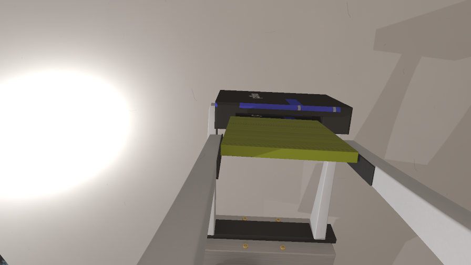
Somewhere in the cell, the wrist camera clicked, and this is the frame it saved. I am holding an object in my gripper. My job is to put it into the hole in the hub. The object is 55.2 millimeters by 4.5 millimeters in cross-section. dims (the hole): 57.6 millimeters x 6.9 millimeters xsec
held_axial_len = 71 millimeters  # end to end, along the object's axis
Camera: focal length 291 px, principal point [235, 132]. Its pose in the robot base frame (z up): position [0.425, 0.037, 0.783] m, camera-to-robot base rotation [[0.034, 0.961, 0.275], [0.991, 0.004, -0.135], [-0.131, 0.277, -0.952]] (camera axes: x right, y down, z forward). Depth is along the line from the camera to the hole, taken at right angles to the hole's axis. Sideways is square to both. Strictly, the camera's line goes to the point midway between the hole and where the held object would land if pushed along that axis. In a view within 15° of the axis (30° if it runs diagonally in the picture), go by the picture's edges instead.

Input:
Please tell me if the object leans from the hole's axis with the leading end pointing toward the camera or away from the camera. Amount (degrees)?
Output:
Away, 4°
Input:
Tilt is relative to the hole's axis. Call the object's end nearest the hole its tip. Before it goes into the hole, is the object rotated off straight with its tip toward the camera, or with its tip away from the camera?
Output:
It's rotated with its tip away from the camera.
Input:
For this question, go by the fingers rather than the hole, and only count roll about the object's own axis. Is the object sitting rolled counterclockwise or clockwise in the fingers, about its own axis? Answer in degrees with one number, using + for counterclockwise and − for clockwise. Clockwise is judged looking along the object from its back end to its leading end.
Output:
0
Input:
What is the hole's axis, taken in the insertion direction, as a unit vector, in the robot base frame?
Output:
[0.01, -0.13, -0.99]
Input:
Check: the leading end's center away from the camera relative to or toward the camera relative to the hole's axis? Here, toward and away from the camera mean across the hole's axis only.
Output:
Toward
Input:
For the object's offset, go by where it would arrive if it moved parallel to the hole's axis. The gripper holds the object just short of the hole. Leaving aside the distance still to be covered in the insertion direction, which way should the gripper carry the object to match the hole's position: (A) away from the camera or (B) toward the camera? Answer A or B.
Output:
A
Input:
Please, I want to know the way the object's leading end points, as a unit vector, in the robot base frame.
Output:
[0.06, -0.09, -0.99]
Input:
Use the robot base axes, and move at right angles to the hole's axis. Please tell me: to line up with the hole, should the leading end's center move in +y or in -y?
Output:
+y
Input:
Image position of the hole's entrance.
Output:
[279, 120]
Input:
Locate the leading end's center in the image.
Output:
[273, 121]
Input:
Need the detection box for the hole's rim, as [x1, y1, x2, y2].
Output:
[235, 112, 323, 126]
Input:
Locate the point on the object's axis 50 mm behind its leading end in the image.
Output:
[282, 141]
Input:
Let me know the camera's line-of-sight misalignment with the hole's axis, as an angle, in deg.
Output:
16°
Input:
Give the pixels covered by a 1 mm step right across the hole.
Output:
1.5
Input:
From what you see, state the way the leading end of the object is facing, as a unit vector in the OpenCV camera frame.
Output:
[0.04, -0.22, 0.97]
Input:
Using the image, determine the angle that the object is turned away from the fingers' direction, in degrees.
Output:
3°
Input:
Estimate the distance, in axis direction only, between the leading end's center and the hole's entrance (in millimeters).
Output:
6 mm
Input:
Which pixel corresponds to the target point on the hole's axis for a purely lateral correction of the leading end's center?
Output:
[280, 122]
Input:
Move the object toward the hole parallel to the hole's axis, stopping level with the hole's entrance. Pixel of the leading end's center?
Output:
[272, 119]
